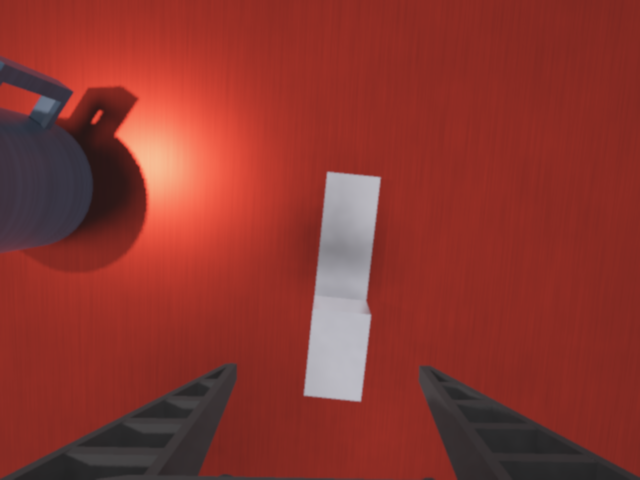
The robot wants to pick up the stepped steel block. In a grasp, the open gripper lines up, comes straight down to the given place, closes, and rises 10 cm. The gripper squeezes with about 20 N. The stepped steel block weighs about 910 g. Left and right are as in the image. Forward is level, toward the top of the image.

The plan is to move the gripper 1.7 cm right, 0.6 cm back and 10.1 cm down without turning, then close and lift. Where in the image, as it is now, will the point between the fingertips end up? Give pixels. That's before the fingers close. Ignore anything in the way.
(355, 311)

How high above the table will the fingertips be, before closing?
2.8 cm

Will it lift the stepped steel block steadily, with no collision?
Yes.
